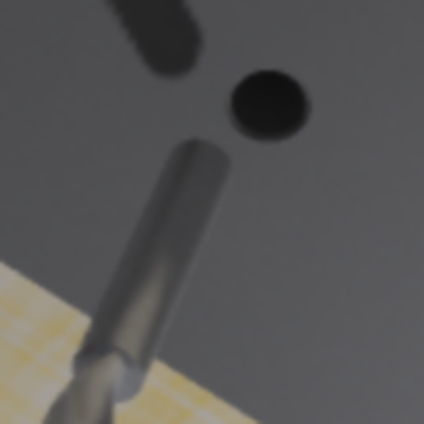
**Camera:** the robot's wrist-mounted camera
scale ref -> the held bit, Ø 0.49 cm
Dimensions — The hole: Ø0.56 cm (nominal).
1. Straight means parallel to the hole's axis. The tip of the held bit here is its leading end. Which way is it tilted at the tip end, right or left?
right

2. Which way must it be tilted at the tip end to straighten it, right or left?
left

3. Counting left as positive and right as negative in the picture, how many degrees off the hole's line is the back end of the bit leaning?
11°

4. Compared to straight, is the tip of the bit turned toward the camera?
Yes

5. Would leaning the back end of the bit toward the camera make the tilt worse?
No

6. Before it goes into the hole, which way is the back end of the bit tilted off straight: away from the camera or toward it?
The back end is tilted 3° away from the camera.

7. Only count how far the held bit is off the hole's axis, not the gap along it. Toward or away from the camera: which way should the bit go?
Toward the camera

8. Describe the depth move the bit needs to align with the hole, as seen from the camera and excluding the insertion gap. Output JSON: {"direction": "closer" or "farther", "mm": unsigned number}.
{"direction": "closer", "mm": 2}

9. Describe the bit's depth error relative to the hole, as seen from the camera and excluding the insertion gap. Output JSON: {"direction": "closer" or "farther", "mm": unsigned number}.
{"direction": "farther", "mm": 2}

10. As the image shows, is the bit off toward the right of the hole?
No
